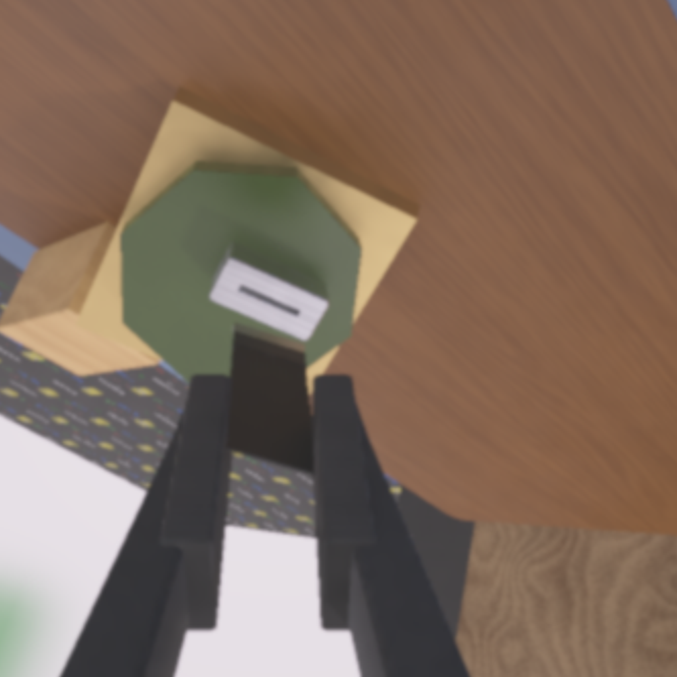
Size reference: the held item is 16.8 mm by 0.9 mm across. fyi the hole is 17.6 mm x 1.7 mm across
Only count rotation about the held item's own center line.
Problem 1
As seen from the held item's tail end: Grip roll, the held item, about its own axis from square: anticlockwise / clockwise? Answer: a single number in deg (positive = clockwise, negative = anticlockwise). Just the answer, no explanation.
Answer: 20
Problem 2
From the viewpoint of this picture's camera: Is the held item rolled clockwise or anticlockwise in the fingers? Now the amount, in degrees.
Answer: Clockwise, 20°
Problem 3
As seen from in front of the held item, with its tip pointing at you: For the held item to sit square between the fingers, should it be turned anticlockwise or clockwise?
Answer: Clockwise
